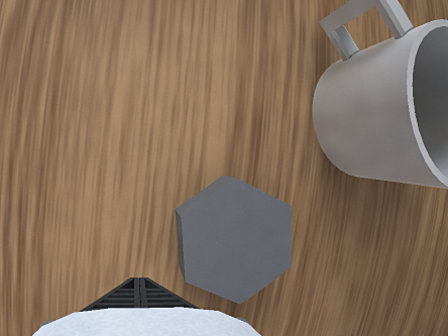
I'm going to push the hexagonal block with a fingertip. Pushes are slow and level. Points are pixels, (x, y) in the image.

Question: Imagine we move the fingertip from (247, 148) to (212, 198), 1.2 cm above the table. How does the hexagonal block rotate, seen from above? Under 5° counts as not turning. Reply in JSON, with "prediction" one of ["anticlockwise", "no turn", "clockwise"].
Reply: {"prediction": "anticlockwise"}
